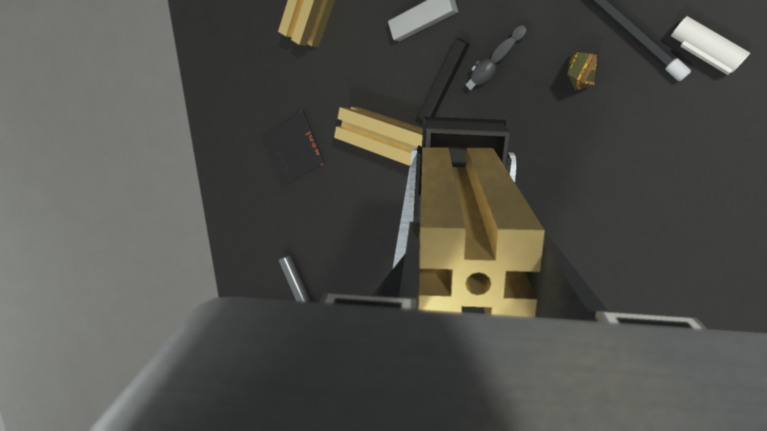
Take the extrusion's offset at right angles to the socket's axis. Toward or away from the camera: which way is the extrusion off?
Away from the camera

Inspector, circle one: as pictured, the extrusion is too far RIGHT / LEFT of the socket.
Left

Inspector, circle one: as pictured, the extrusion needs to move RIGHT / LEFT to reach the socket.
Right

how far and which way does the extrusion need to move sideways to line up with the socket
5 mm right

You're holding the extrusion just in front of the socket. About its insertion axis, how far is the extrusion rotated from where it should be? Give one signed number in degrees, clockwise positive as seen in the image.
-2°

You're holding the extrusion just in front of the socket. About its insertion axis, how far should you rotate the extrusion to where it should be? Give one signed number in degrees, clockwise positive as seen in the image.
+2°

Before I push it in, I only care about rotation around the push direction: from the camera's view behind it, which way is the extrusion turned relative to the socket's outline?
Counterclockwise

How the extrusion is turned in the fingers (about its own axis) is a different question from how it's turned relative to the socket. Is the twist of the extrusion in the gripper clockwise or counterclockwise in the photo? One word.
counterclockwise
